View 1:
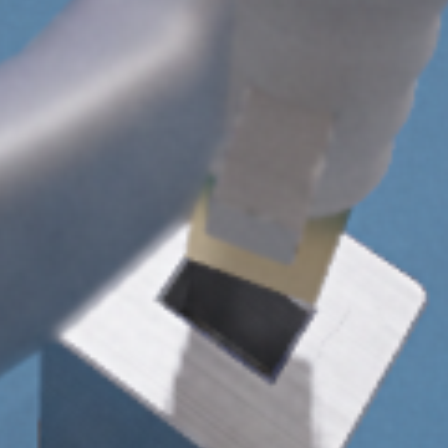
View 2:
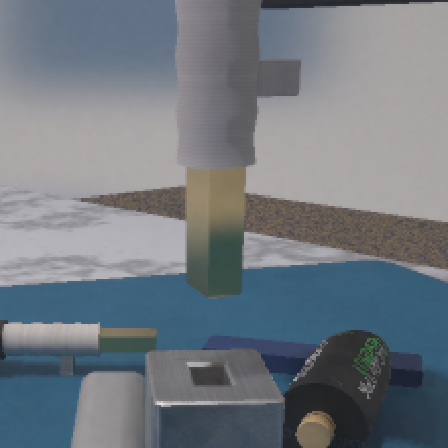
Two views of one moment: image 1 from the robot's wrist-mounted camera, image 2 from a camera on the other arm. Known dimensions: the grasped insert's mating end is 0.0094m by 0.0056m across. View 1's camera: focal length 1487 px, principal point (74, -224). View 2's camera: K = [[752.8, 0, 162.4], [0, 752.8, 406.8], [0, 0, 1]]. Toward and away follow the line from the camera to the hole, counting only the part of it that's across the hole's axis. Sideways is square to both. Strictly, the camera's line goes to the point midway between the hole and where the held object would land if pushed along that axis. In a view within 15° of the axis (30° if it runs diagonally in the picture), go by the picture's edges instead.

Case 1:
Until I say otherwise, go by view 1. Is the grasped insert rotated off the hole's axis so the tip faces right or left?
right

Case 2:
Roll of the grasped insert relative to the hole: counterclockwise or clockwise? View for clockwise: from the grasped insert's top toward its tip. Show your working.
Across its tip, its midline runs from (199, 222) to (323, 268)
Matched to the hole, that would run from (206, 208) to (317, 282)
So it's rolled about 14° counterclockwise
Answer: counterclockwise

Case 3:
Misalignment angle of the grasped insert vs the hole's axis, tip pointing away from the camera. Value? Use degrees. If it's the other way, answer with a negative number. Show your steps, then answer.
If it were straight, the grasped insert would be seen about 20° from end-on
It's seen about 22° from end-on
Its top leans 22 - 20 = 2° farther from the camera, so its tip points closer to the camera
Answer: -2
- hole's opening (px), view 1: (236, 304)
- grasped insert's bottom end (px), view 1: (260, 244)
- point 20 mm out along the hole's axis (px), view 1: (270, 215)
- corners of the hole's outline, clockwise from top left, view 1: (203, 236), (310, 310), (270, 376), (161, 298)
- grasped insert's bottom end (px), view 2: (213, 288)
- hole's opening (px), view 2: (210, 373)
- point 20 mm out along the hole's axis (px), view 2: (214, 251)
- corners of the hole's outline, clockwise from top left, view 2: (189, 363), (224, 362), (233, 384), (195, 384)
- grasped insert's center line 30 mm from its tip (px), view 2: (216, 79)
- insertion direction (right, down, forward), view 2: [-0.01, 0.92, 0.40]
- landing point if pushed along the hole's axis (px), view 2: (210, 373)
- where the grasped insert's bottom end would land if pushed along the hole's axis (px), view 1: (237, 305)

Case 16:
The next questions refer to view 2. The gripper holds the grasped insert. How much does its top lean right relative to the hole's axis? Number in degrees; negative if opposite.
-1

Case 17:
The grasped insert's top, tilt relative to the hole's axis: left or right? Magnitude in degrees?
left, 1°
